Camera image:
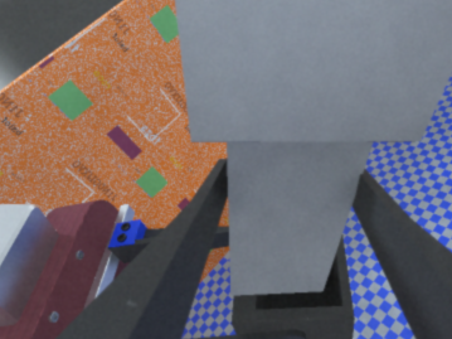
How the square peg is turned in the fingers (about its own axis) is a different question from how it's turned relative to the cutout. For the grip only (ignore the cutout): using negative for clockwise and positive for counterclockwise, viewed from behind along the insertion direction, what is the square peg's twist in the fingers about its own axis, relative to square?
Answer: 4.4°

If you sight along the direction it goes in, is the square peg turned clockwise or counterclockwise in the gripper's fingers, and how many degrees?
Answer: Counterclockwise, 4.4 degrees

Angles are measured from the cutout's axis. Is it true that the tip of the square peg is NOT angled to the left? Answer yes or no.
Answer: no

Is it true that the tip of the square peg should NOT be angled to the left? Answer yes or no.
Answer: yes

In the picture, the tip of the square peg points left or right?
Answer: left

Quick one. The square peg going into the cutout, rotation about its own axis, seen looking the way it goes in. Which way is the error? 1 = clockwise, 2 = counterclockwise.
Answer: 2

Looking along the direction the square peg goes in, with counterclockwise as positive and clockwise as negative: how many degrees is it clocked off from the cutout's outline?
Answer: 4.9°

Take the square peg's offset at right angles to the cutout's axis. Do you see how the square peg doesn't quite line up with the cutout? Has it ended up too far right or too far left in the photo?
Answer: It's ended up too far left.

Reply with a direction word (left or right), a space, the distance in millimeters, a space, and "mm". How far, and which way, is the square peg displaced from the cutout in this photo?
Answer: left 10 mm

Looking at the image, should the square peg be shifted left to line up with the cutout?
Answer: No
